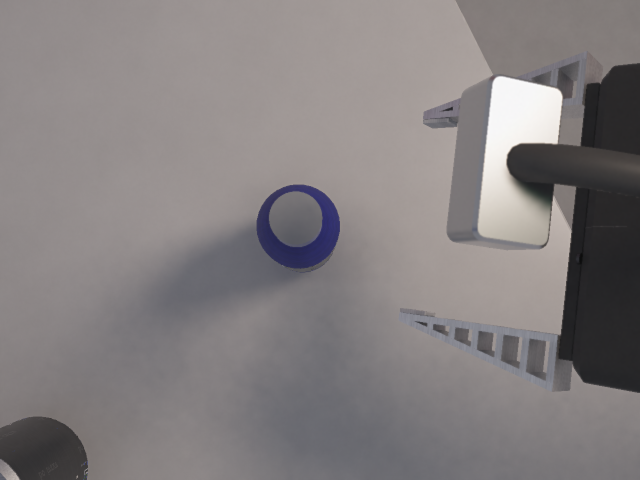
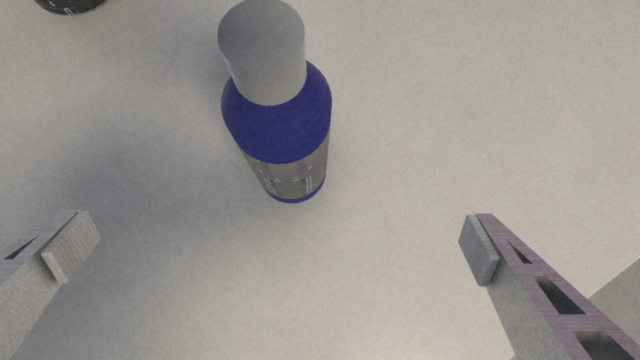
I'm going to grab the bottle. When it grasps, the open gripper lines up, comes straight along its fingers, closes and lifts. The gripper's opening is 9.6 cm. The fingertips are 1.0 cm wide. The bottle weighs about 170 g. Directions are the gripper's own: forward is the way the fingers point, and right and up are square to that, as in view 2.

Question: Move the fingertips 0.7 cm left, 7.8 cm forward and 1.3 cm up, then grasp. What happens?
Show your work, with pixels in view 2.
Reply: Open fingertips: (166, 79) and (390, 82)
Their height above the table: 11.0 cm
Way in: clear.
The fingers overlap it by 3.0 cm from their tips.
Width at the pads: 4.4 cm
Once gripped, the pads press on it about 30° from head-on.
Weight: about 170 g
Center of mass: (284, 136)
The pads can hold that.
Answer: It's held firmly, and lifts cleanly.
